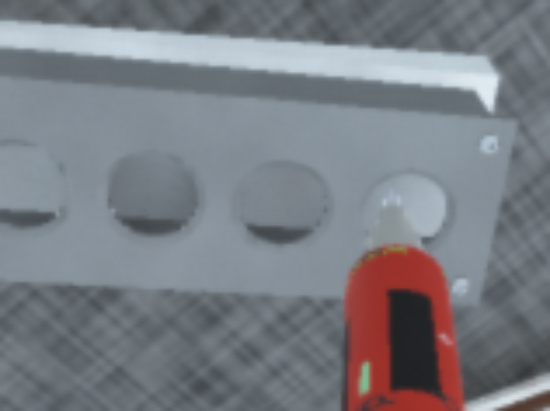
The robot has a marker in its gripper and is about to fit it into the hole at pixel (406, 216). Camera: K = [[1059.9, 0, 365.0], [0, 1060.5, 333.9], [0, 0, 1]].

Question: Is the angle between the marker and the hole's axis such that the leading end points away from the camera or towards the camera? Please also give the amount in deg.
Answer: Away, 3 degrees
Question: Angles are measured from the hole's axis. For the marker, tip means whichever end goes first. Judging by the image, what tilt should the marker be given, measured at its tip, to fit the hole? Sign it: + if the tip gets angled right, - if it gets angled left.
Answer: -7°
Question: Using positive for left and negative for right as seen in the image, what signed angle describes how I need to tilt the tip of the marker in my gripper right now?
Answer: 7°
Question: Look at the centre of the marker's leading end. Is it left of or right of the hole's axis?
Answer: Left
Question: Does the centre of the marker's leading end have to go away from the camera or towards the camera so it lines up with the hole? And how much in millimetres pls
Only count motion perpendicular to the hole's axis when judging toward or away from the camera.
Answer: Away, 13.5 mm
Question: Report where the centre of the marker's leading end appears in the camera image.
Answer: (391, 194)
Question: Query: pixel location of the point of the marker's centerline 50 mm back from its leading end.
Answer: (398, 320)
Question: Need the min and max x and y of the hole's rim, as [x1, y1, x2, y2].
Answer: [363, 176, 448, 254]
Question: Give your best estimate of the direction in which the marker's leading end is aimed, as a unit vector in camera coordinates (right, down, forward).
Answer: [0.00, -0.52, 0.85]
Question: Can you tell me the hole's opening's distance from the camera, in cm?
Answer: 23.6 cm
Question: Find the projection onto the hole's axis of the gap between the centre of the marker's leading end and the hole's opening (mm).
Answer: 14.6 mm
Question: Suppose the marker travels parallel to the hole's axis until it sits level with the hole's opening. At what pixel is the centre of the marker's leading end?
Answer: (381, 166)
